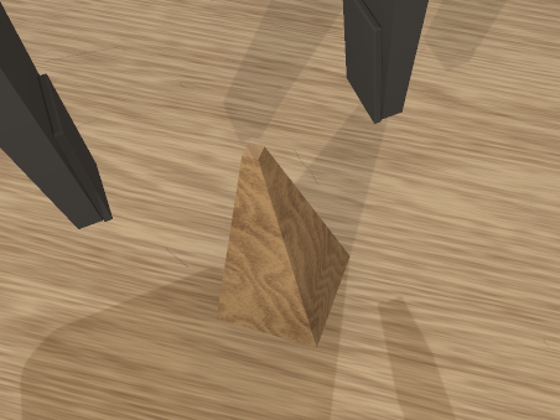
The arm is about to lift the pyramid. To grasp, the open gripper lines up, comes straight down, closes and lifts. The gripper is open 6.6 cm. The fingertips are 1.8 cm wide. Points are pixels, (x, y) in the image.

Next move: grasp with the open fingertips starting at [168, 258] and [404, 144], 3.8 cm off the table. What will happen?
It's held firmly, and lifts cleanly.
